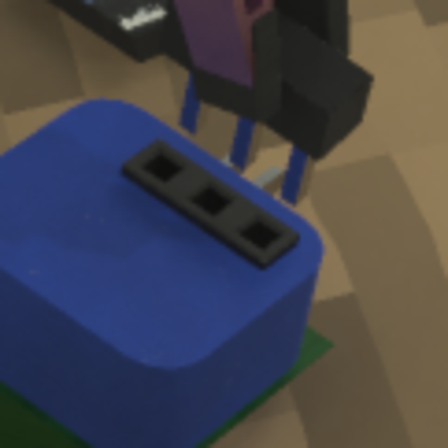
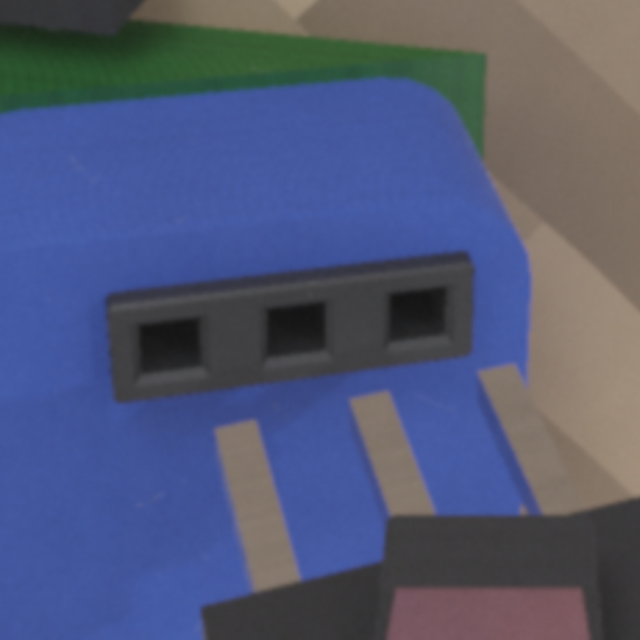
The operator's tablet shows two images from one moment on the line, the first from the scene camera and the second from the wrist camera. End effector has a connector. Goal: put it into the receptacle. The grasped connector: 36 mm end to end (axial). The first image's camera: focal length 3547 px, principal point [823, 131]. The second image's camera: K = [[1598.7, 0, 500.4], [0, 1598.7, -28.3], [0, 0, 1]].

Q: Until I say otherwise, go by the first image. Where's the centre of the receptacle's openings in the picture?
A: [211, 198]
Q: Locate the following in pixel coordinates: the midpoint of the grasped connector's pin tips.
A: [242, 160]
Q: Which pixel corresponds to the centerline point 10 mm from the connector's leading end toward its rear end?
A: [250, 127]
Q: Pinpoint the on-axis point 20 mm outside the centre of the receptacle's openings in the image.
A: [227, 122]
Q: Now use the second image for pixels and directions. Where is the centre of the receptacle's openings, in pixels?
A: [297, 334]
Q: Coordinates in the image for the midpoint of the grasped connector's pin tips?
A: [369, 409]
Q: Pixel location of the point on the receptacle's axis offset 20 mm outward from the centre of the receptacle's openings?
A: [331, 472]
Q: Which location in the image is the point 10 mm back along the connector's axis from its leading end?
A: [399, 492]
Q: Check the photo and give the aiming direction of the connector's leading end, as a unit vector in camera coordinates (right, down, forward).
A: [-0.32, -0.47, 0.82]
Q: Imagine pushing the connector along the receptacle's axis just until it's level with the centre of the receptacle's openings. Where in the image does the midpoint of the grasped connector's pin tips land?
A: [344, 325]
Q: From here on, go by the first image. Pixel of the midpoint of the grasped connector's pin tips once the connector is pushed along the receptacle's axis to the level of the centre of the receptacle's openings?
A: [231, 210]
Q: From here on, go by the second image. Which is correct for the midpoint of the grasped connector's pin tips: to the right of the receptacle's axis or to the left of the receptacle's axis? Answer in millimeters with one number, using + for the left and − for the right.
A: -4.6
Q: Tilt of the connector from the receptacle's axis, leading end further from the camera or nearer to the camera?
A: nearer
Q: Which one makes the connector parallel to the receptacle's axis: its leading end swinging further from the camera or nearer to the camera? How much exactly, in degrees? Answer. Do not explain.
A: 7 deg further
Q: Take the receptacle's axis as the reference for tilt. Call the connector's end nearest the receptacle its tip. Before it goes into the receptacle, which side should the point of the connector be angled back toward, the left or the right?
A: It should be angled back toward the right.
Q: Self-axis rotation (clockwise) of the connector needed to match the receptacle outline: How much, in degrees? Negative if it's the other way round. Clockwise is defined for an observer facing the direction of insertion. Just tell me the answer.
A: +2
